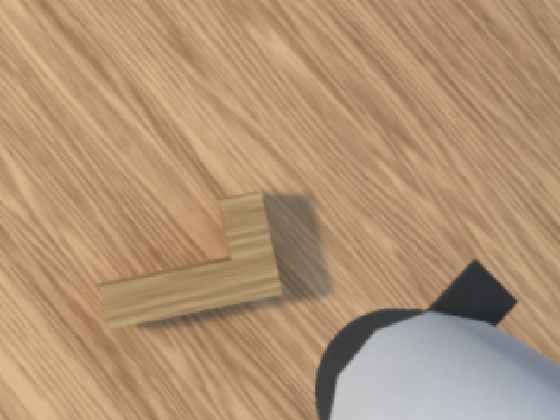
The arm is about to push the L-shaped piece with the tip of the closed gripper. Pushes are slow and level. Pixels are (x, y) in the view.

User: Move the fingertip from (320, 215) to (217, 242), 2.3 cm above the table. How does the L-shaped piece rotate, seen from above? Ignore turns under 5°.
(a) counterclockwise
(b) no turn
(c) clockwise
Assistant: a

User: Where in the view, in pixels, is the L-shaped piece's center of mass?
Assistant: (203, 272)

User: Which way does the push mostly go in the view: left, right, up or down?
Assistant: left
